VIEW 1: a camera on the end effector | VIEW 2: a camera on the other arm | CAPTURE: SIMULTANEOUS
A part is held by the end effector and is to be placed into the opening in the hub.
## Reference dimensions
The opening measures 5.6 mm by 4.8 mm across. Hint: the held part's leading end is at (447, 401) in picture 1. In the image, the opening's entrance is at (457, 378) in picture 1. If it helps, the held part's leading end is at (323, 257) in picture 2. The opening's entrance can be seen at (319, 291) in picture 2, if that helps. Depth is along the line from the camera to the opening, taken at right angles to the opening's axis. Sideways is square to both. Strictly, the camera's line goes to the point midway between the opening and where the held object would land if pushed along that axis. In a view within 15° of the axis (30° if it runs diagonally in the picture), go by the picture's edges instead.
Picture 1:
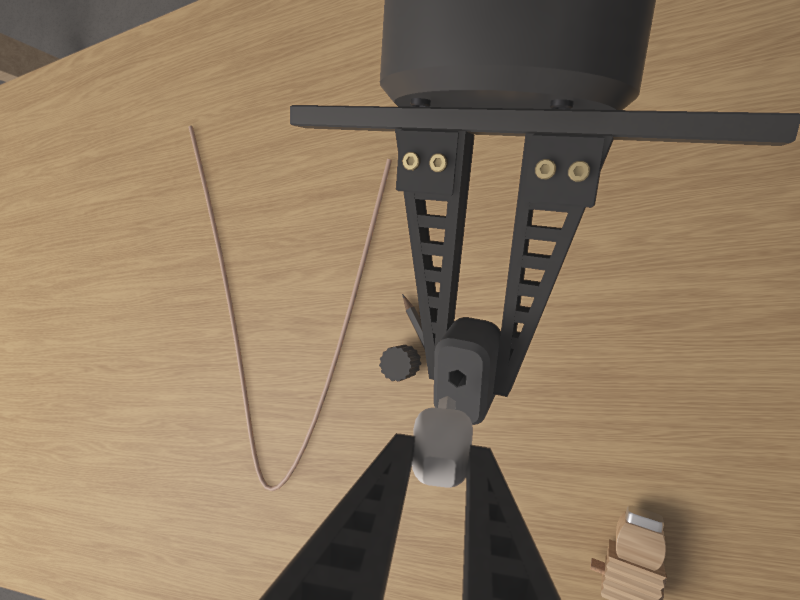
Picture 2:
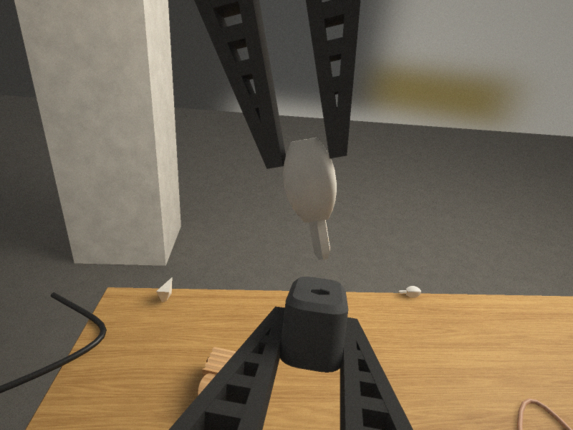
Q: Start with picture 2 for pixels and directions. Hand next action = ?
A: Tilt the part's back end 15° right and 9° farther from the camera, pivoting on its tip. Move the part 1.6 mm closer to the camera. Then slide it straight in.
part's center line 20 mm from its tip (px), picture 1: (442, 441)
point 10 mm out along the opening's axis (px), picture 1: (445, 398)
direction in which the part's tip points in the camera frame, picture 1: [0.15, -0.25, 0.96]
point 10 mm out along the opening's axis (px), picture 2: (324, 254)
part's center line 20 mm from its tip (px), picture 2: (311, 184)
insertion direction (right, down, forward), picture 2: [-0.11, 0.99, 0.09]
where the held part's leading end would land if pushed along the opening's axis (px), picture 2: (319, 289)
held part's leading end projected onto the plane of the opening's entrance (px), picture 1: (457, 383)

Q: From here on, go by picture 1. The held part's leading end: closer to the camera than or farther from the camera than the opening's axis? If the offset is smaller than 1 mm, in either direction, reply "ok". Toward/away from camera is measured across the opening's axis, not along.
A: farther

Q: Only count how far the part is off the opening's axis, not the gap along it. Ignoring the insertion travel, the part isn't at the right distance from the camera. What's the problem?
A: It's too far from the camera.
